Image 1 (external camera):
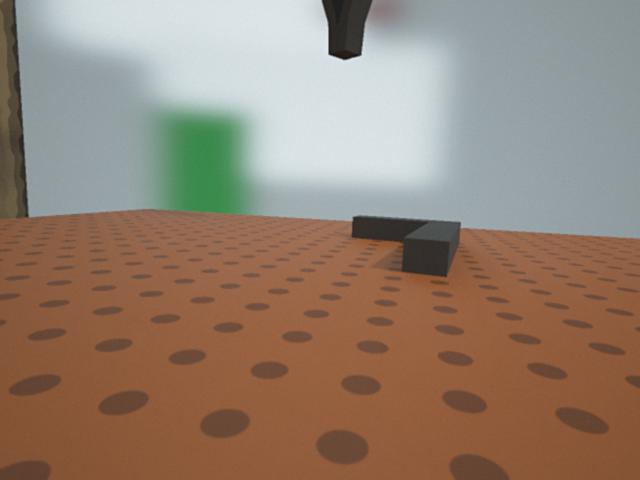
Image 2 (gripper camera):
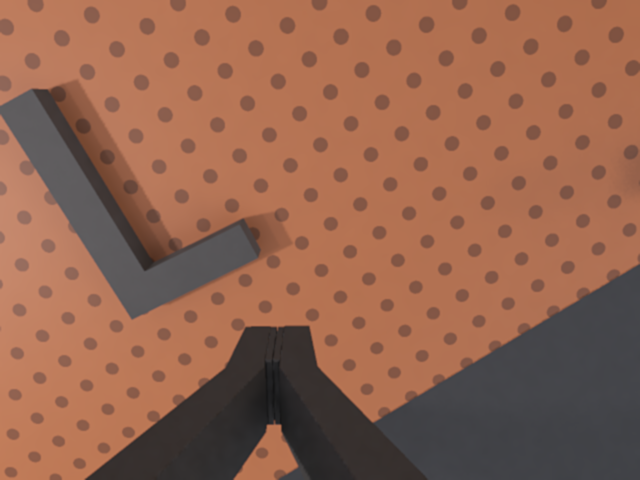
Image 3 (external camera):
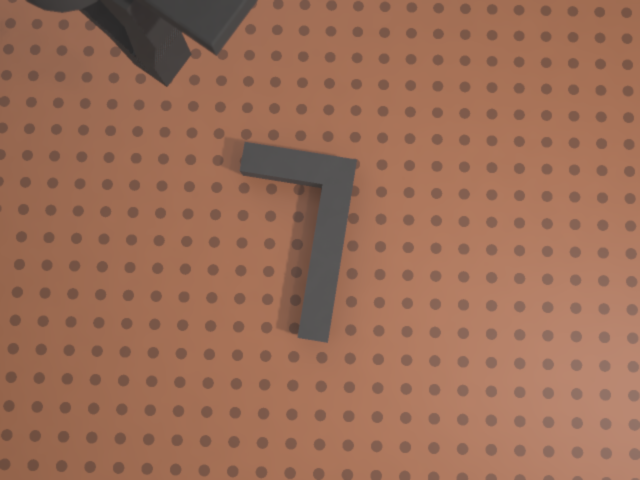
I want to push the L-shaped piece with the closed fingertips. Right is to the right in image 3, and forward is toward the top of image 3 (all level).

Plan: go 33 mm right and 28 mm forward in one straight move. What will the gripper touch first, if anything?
Nothing
